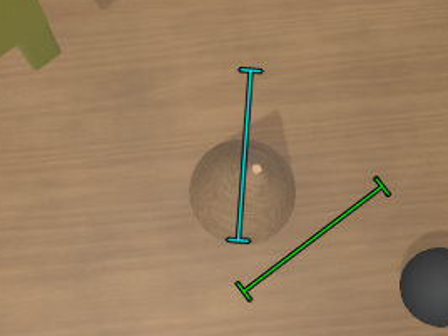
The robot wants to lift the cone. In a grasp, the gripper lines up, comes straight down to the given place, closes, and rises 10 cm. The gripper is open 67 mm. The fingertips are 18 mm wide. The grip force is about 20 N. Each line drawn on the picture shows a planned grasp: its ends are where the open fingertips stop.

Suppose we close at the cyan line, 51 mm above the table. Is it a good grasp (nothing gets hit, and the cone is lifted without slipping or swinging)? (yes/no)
yes
